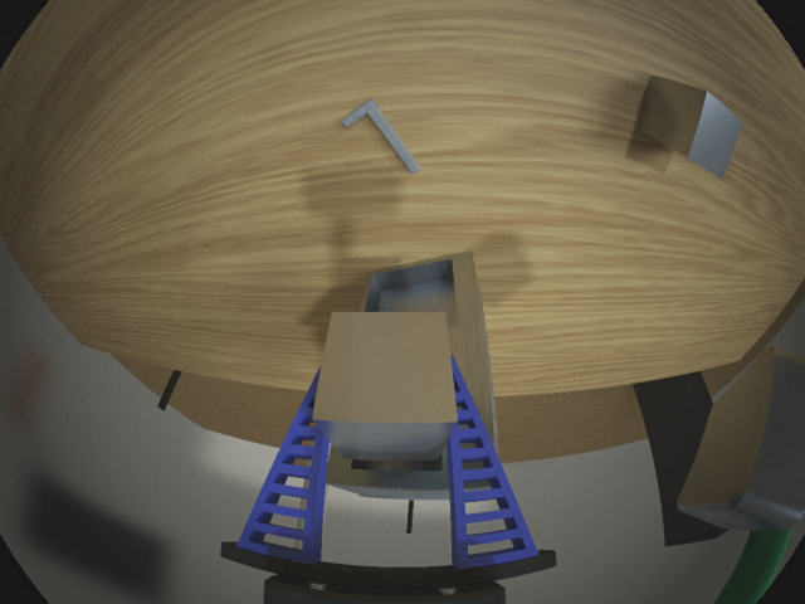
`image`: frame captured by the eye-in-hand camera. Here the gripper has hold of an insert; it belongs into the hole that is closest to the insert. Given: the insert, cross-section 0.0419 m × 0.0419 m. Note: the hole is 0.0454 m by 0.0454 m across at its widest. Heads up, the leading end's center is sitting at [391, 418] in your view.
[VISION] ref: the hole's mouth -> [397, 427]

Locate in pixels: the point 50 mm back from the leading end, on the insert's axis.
[386, 363]
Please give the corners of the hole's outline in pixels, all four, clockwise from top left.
[362, 389], [442, 383], [441, 470], [350, 468]
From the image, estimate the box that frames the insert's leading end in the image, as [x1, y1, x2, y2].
[343, 378, 438, 459]
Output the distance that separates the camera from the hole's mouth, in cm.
14.7 cm
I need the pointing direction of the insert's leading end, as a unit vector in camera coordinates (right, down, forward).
[0.00, 0.69, 0.72]
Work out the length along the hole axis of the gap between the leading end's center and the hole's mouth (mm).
10 mm
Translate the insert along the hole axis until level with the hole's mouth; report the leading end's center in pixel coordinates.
[397, 424]
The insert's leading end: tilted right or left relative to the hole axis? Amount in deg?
left, 18°
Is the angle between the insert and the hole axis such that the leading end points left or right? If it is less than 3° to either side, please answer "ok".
left
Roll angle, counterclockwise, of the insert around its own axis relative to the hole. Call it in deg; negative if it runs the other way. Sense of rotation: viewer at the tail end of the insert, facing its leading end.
+4
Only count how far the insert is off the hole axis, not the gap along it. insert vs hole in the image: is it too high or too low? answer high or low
high
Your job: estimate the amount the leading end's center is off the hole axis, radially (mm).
1 mm
